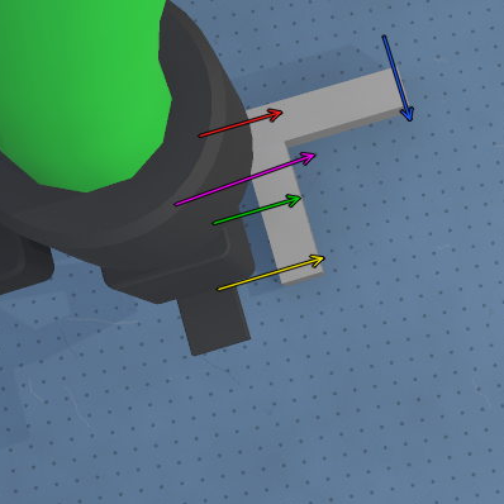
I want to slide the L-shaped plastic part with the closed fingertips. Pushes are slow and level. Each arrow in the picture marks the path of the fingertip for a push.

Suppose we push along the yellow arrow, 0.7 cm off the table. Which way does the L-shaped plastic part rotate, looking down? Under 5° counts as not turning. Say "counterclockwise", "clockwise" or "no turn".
counterclockwise
